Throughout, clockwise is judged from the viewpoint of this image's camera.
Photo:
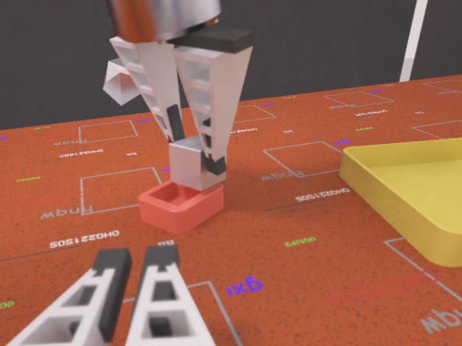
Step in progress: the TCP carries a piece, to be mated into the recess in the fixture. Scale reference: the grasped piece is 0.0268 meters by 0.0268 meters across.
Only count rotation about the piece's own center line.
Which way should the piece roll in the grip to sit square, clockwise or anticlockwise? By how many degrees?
clockwise, 12°

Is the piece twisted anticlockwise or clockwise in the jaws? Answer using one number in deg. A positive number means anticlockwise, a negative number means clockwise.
12
